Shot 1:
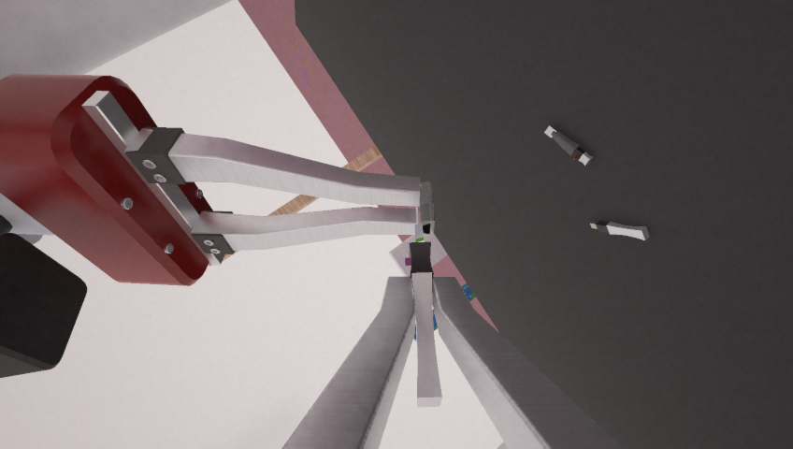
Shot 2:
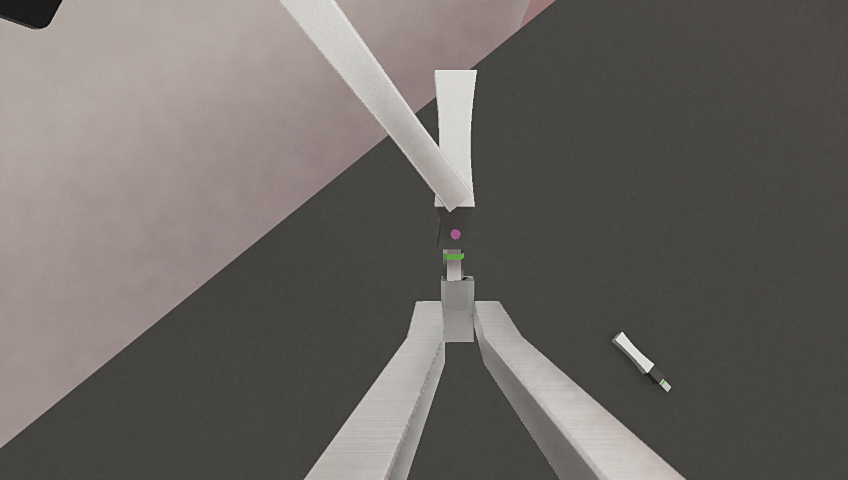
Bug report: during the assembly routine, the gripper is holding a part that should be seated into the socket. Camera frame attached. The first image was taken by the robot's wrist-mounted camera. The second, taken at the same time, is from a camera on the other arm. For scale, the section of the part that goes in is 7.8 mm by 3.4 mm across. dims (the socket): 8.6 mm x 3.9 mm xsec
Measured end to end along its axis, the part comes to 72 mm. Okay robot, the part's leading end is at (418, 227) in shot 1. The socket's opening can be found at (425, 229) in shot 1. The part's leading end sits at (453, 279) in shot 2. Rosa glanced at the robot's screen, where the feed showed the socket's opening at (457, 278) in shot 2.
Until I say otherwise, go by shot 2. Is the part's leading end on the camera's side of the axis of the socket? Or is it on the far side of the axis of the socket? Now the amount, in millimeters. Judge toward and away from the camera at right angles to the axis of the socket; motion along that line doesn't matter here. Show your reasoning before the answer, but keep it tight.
Shot 2: tip at (453, 279), socket at (457, 278)
Shot 1: tip at (418, 227), socket at (425, 229)
Let g be the gap along the axis, d the offset away from shot 2's camera, and s the offset to the right in shot 2
s ≈ -1.5 mm
In shot 2 it looks -0.4 mm out along the axis: 0.97 g + 0.25 d = -0.4
In shot 1 it looks -3.3 mm across the axis (right is positive): 0.99 d - 0.16 s = -3.3
Solving: g = 0.5 mm, d = -3.6 mm
Final answer: 3.6 mm to the camera's side
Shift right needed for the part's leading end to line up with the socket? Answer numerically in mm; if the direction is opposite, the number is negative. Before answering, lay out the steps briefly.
Tip at (453, 279), socket at (457, 278)
Gap along the axis ≈ 0.5 mm
Pushed straight in, it lands at (453, 280)
Its miss has a component of 4.0 px left
Scale that way ≈ 2.67 px/mm
Offset = 4.0 / 2.67 = 1.5 mm
Final answer: 1.5
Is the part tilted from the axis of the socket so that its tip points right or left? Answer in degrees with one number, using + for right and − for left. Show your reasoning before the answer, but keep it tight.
Tip at (453, 279)
50 mm back along its center line: (454, 141)
If it were straight, that would be at (454, 141)
The difference has a component of 0.0 px right
At about 2.86 px/mm, that's 0.0 / 2.86 = 0.0 mm
Its rear end leans asin(0.0 / 50) = 0° that way
Final answer: 0
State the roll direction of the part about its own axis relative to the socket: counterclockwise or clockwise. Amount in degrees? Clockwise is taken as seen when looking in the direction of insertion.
1 deg counterclockwise
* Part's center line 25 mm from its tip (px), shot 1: (421, 276)
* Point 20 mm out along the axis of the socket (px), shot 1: (428, 266)
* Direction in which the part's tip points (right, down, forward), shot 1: [-0.02, -0.79, 0.61]
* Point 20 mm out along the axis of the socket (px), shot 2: (457, 226)
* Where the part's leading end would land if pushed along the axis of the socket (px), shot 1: (418, 226)
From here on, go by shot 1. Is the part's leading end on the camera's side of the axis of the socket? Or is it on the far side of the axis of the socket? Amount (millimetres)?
2.0 mm to the camera's side
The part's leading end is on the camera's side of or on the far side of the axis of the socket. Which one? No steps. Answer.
Camera's side
